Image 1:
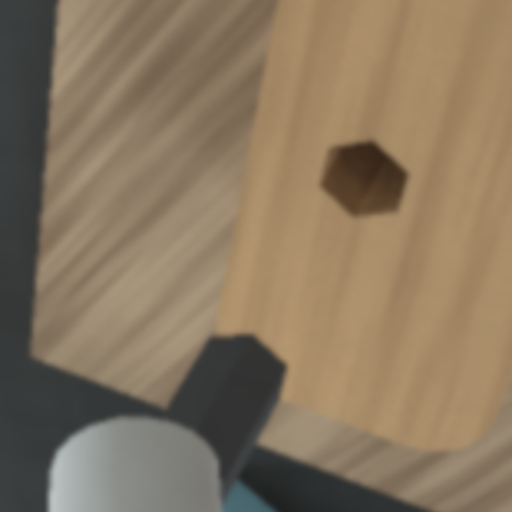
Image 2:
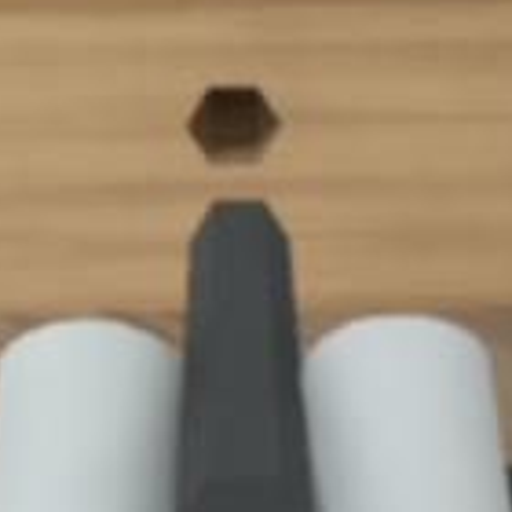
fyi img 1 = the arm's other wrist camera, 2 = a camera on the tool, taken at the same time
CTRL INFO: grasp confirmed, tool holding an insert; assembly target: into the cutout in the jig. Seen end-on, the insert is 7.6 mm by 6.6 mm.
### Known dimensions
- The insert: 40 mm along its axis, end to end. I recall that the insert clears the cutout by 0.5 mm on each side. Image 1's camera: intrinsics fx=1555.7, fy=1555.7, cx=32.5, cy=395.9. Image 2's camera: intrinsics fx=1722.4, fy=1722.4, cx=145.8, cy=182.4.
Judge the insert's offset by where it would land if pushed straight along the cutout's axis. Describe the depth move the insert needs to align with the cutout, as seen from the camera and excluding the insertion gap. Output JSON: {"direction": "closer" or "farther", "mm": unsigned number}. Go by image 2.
{"direction": "farther", "mm": 0.7}

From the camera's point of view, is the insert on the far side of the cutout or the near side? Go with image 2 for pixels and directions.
The near side

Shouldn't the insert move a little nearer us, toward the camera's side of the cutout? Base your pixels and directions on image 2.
No
